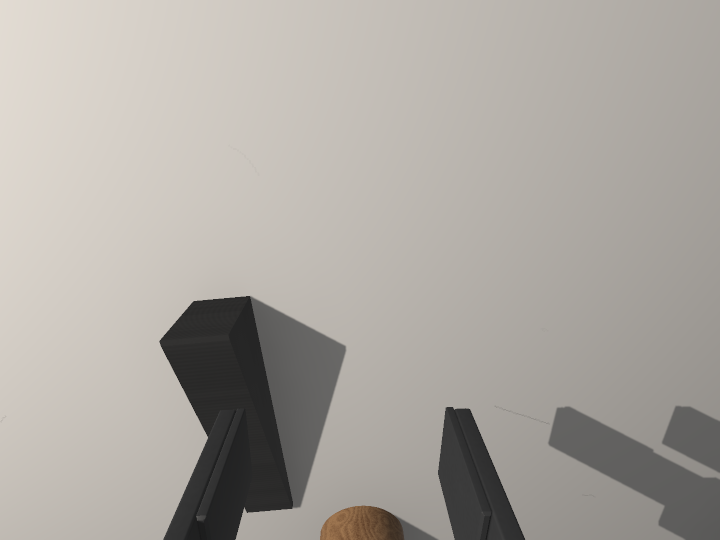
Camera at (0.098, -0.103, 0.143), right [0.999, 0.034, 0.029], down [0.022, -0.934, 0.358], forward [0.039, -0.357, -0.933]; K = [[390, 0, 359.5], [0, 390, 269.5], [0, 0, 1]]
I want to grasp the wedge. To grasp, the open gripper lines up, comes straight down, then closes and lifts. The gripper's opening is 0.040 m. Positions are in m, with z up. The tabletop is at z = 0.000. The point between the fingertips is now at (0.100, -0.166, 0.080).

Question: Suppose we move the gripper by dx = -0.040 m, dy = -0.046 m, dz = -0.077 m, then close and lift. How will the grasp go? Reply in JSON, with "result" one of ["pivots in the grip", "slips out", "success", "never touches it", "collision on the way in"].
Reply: {"result": "success"}

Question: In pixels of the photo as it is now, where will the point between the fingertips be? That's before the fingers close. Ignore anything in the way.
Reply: (252, 387)

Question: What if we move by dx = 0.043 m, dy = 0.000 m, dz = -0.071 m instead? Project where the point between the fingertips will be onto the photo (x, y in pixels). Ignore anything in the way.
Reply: (459, 299)

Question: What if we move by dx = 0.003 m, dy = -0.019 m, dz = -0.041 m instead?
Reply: (355, 388)

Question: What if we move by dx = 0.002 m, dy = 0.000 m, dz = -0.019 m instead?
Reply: (354, 384)

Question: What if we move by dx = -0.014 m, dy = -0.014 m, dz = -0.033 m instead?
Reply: (298, 391)

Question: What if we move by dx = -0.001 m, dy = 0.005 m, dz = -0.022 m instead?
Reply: (342, 359)

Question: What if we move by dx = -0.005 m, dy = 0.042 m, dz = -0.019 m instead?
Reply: (326, 224)
